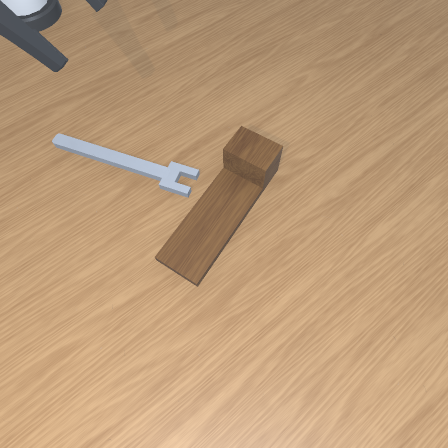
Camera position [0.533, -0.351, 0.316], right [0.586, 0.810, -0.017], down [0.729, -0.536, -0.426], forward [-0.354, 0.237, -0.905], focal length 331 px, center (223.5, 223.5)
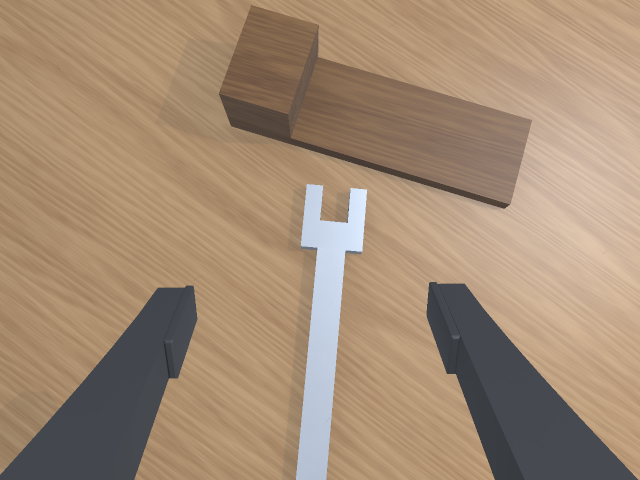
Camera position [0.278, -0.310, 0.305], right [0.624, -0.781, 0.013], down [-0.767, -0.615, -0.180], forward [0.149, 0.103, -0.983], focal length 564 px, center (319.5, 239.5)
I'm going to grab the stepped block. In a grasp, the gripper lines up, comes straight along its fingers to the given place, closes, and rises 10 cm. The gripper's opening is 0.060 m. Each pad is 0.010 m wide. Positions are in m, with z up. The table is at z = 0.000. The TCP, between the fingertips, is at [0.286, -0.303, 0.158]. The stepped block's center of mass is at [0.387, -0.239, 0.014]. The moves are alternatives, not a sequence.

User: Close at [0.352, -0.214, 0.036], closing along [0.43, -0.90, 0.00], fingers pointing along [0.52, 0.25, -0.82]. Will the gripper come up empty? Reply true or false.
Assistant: false

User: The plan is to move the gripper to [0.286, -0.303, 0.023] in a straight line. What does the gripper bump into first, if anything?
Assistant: Nothing

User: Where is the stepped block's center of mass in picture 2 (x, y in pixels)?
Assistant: [336, 103]

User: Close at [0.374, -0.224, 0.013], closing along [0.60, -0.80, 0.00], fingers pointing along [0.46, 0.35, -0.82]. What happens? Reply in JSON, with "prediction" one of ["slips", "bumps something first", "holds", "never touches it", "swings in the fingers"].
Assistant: {"prediction": "bumps something first"}

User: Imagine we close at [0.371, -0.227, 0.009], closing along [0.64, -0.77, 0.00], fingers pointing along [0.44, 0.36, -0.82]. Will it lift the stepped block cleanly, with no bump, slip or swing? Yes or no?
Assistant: No

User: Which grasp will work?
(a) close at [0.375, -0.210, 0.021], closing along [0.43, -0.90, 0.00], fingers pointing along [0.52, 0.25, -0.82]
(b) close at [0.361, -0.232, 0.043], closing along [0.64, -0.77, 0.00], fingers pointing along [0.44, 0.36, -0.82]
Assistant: (a)
